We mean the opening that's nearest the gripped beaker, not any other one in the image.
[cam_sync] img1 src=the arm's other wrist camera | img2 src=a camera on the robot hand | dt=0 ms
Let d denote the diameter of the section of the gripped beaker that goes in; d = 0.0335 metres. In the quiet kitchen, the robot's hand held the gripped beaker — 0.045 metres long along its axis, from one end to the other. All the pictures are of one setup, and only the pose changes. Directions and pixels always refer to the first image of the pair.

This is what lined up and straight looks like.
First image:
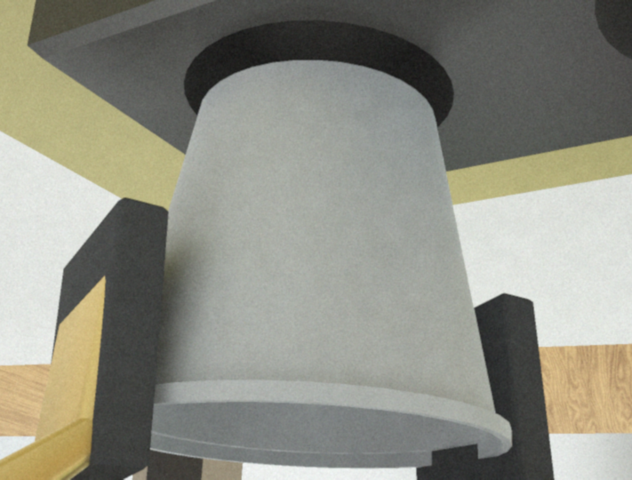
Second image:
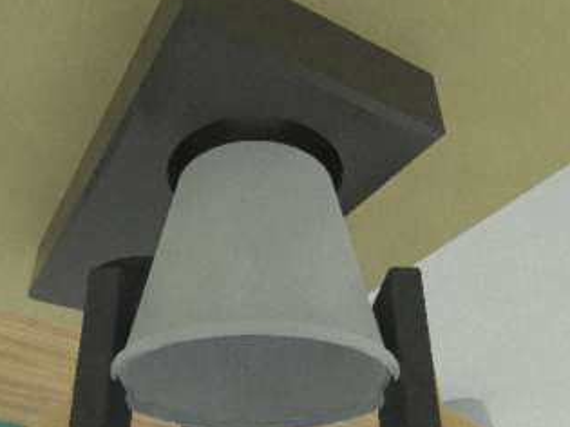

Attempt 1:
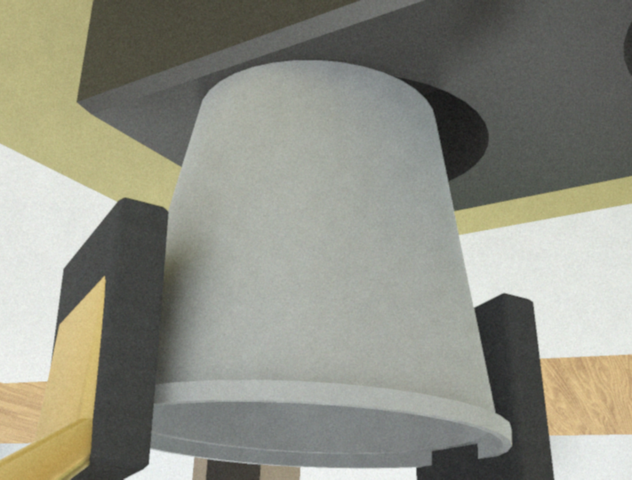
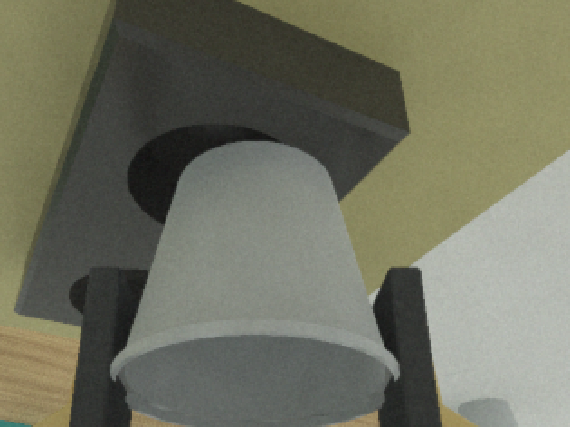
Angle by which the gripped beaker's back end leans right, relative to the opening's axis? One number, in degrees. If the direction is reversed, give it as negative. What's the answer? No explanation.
0
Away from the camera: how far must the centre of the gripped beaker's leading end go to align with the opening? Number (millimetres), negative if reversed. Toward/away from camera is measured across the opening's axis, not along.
+5.6
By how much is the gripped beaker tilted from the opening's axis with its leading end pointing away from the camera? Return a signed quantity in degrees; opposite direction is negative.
0
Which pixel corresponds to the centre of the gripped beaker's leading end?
[317, 124]
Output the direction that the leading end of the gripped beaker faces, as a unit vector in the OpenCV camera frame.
[0.05, -0.93, 0.36]

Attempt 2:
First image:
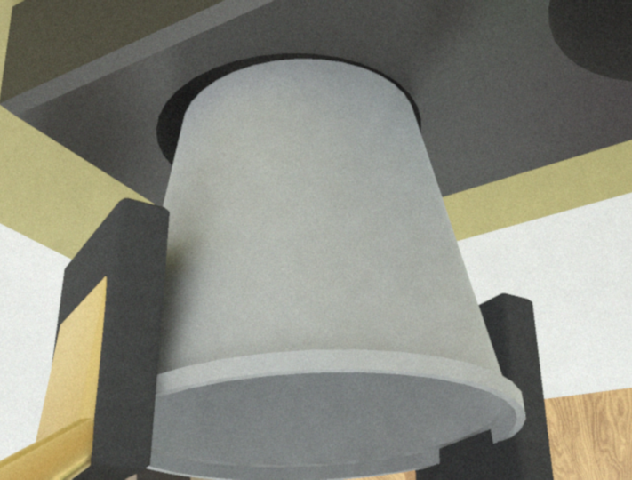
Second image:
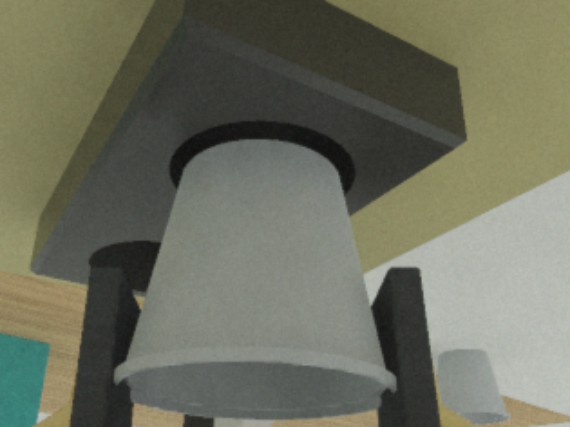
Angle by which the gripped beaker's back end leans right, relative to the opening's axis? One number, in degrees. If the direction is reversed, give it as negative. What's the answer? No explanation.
0
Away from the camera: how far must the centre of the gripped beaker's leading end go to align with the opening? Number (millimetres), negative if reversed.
+2.0
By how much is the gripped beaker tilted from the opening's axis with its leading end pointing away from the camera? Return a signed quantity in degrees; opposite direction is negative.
0
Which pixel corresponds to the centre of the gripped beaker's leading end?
[298, 132]
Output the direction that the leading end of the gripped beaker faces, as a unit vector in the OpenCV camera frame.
[-0.04, -0.89, 0.45]
